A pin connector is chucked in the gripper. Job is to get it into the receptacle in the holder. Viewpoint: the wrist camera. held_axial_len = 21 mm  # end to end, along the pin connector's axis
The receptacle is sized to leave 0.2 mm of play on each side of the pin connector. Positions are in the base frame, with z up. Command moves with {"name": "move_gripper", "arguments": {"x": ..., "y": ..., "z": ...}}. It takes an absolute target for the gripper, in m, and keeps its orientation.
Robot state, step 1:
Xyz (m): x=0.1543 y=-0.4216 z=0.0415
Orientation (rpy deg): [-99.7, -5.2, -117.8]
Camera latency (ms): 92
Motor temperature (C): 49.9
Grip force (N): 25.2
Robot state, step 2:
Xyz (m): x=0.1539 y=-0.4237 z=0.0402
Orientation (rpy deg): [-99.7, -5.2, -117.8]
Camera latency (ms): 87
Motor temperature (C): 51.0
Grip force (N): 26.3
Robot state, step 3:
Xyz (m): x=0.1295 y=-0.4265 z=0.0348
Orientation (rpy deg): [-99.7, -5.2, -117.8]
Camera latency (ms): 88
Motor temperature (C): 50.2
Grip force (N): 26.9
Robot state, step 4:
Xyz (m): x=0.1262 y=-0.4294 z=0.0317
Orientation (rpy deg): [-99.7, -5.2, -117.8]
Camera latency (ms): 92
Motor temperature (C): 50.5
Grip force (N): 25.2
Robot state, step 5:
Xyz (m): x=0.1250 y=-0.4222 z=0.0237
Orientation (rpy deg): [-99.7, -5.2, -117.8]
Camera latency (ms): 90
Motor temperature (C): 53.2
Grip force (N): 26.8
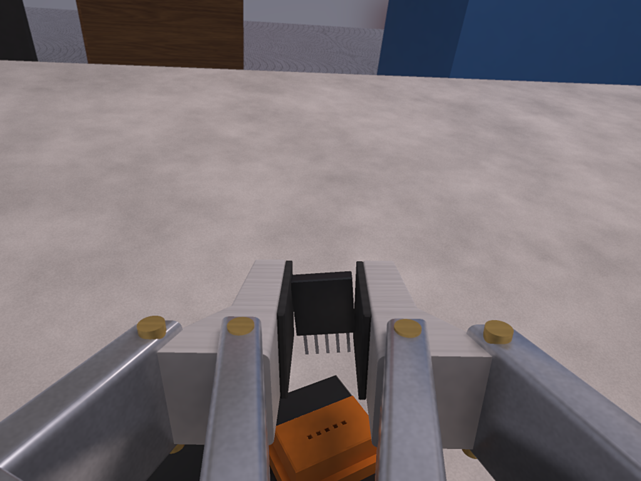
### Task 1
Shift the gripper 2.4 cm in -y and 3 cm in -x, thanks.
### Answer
{"name": "move_gripper", "arguments": {"x": 0.0950, "y": -0.4462, "z": 0.0237}}

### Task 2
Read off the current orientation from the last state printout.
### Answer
[-99.7, -5.2, -117.8]
